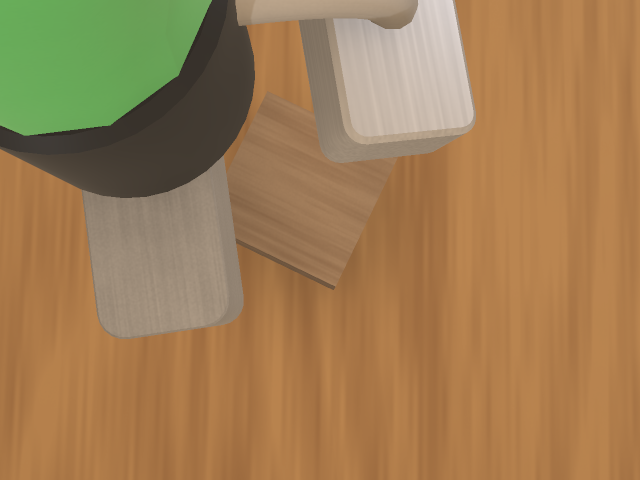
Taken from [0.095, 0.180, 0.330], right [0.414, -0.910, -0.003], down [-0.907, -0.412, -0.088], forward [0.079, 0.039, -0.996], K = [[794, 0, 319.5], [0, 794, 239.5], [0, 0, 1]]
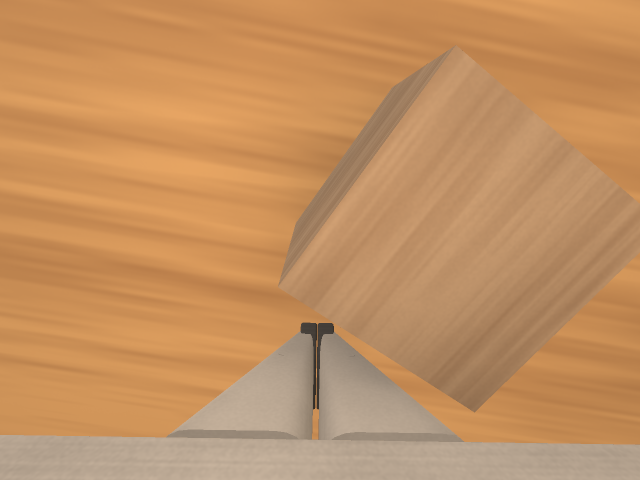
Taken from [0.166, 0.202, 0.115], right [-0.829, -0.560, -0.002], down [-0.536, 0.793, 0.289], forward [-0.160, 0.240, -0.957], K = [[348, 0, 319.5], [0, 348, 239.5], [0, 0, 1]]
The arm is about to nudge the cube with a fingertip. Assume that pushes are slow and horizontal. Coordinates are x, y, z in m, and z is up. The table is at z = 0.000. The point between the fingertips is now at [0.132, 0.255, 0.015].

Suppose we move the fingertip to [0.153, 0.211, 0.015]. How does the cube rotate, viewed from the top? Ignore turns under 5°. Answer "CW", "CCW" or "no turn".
CW
